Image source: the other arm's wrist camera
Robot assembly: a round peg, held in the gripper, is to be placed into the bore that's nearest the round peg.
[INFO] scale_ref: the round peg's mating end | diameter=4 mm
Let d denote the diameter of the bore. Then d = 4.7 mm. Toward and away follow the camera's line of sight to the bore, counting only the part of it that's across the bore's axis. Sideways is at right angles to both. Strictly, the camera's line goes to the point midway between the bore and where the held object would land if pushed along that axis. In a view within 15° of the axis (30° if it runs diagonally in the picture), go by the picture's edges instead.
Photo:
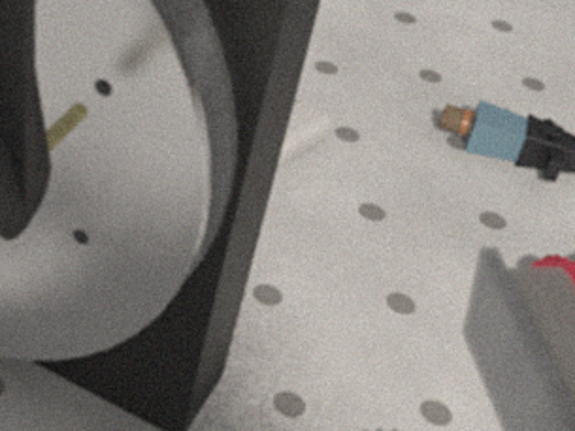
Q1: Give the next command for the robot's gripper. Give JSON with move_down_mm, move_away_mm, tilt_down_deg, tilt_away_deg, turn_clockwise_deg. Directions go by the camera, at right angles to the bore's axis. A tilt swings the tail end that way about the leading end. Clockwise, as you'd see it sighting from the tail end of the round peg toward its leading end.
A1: {"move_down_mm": 0.0, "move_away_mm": 0.0, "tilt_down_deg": 0, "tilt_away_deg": 0, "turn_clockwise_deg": 0}
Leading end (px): (80, 110)
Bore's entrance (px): (103, 87)
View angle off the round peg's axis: 43.9°
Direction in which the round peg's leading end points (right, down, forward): [0.50, -0.45, 0.74]
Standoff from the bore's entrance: 10.7 mm
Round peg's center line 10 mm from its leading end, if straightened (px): (57, 132)
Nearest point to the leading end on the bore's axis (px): (80, 110)
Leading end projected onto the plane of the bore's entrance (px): (103, 87)
